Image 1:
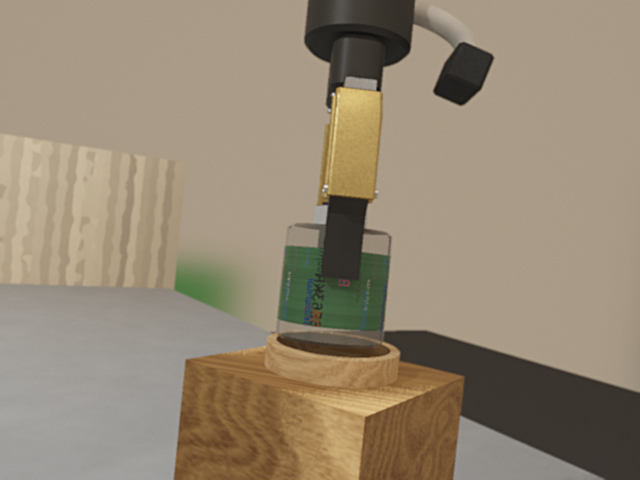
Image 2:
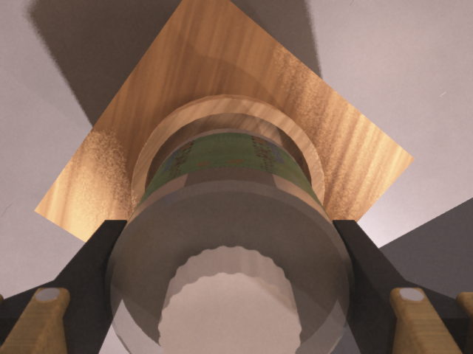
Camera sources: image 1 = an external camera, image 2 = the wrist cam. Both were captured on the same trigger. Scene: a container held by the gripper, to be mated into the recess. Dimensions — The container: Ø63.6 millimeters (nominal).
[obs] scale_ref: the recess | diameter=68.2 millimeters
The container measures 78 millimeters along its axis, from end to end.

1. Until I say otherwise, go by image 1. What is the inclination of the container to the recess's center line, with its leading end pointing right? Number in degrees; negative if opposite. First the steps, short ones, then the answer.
Leading end at [328, 339]
30 mm back along its center line: [333, 289]
If it were straight, that would be at [334, 289]
The difference has a component of 0.3 px left
At about 1.68 px/mm, that's 0.3 / 1.68 = 0.2 mm
Its tail end leans asin(0.2 / 30) = 0° that way
=> 0
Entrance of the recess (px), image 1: [333, 343]
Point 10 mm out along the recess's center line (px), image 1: [335, 327]
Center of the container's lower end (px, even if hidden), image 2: [229, 204]
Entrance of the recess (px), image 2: [229, 196]
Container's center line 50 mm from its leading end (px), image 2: [229, 269]
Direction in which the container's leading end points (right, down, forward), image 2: [0.00, -0.30, 0.95]
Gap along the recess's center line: 2.2 mm
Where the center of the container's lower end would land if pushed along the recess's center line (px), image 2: [229, 202]
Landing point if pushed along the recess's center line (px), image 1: [328, 343]
